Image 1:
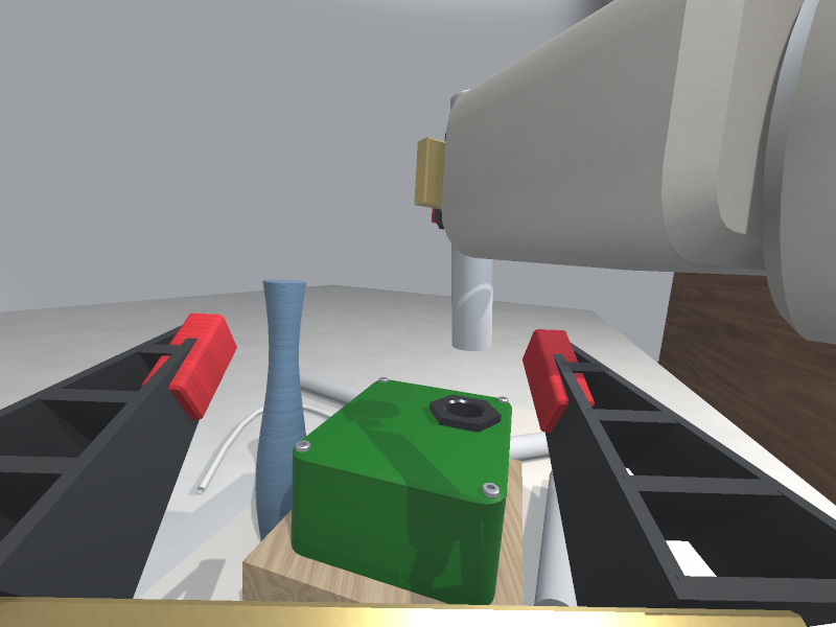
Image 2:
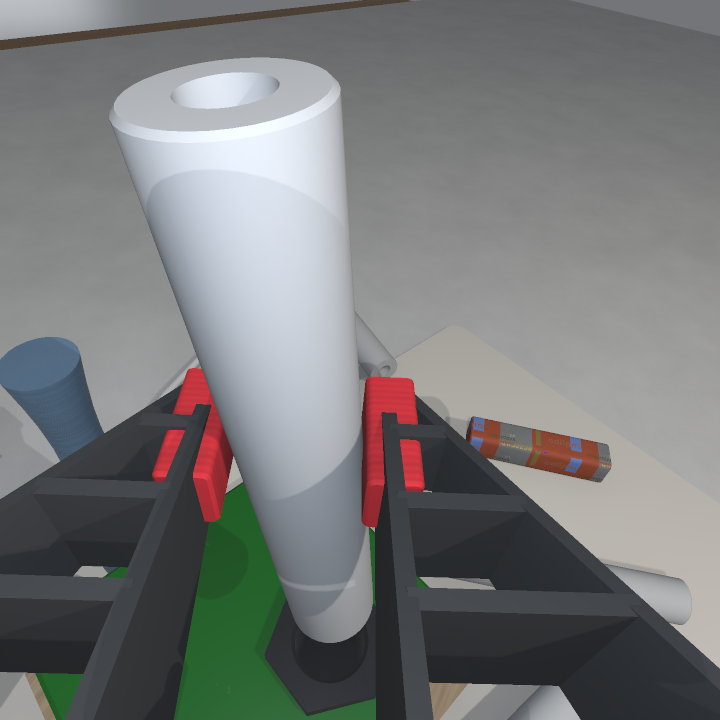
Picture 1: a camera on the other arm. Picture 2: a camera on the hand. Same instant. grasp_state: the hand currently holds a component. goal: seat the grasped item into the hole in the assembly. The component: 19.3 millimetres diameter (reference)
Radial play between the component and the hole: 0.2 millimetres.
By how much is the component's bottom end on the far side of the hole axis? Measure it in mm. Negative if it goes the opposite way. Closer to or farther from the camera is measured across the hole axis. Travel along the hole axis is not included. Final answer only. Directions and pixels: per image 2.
-1.3
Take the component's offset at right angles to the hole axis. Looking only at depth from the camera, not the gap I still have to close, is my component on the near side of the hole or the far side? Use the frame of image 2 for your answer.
It's on the near side.
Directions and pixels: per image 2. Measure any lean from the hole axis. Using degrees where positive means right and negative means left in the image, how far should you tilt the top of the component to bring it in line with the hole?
6°
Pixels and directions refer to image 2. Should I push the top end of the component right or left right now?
Right
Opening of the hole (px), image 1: [464, 408]
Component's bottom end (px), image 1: [471, 345]
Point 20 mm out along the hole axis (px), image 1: [468, 370]
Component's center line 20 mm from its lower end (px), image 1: [471, 305]
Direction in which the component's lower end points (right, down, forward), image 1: [0.03, 0.98, 0.20]
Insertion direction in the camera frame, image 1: [-0.07, 0.99, 0.15]
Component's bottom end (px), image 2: [331, 598]
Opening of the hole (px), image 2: [329, 639]
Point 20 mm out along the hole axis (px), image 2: [332, 613]
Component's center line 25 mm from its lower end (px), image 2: [321, 549]
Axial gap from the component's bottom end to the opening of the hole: 33.3 mm
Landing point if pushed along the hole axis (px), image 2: [328, 644]
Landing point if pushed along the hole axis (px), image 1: [465, 409]
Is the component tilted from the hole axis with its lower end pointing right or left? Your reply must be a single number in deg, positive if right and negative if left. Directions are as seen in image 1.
5
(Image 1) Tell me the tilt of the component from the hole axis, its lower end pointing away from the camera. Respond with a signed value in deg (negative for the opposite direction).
4
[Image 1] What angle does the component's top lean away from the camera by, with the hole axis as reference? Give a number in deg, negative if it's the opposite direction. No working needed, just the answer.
-4
